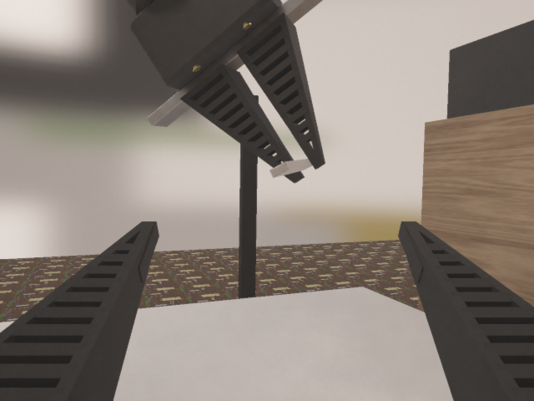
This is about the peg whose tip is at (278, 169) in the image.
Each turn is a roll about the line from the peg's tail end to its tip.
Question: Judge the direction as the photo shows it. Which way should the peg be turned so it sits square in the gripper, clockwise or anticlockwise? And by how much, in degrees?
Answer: anticlockwise, 6°
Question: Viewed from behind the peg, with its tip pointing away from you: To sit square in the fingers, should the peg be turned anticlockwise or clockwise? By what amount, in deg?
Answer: clockwise, 6°
